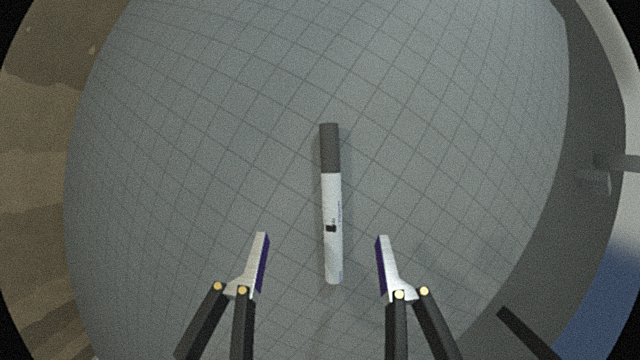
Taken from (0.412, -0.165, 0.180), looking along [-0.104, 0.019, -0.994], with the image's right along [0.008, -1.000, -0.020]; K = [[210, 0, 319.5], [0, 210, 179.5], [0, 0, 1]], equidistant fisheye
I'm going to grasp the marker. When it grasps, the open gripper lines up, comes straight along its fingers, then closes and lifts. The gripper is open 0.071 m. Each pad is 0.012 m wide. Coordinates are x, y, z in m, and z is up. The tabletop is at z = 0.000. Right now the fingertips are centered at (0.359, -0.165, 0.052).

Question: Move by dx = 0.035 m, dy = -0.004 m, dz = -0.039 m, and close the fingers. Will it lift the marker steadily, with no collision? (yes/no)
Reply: yes
